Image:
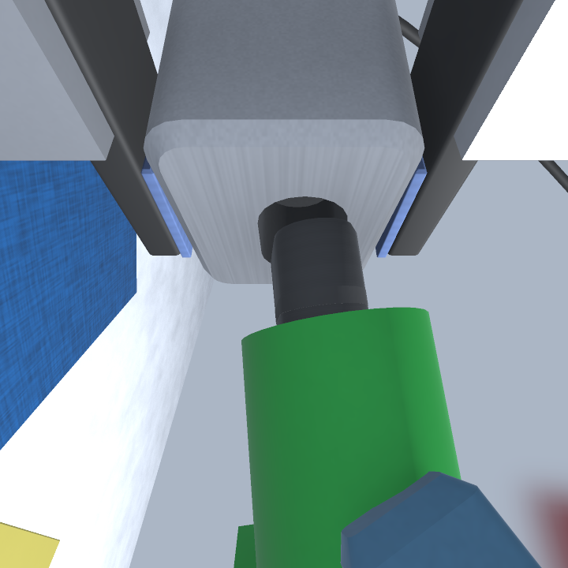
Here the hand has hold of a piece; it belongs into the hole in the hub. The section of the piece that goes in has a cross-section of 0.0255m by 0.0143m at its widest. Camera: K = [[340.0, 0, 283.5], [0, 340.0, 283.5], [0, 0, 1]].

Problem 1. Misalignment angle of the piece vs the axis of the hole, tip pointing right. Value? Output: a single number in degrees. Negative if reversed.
-5
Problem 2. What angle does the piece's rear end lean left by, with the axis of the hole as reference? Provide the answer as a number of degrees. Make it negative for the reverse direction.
-5
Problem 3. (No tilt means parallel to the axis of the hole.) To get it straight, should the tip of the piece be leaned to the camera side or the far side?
Lean it 9° to the far side.
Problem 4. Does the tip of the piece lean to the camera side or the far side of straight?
It leans to the camera side, by 9°.
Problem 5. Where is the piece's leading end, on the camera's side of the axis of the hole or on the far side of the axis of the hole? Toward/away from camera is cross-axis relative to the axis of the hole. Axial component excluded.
Camera's side
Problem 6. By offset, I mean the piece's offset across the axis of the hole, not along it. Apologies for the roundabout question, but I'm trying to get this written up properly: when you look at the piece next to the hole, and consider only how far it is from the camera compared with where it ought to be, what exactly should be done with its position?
Move it farther from the camera
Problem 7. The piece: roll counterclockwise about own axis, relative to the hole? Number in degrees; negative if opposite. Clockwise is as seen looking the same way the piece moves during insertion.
-4
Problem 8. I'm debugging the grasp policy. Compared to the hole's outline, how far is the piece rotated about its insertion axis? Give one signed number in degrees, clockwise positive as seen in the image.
4°
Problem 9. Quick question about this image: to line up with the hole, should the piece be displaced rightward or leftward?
It should be displaced leftward.
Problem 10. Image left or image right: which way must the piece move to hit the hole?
Image left
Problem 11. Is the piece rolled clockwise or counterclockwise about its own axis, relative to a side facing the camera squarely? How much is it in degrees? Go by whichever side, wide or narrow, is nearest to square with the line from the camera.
Clockwise, 11 deg
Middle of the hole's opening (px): [301, 239]
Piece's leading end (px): [308, 244]
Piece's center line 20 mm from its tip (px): [321, 352]
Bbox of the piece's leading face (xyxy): [272, 217, 352, 263]
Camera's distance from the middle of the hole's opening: 6.7 cm
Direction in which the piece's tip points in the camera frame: [-0.10, -0.97, 0.23]
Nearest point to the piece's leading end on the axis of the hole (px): [301, 249]
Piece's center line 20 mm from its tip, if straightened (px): [312, 350]
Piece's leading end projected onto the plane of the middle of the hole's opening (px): [308, 234]
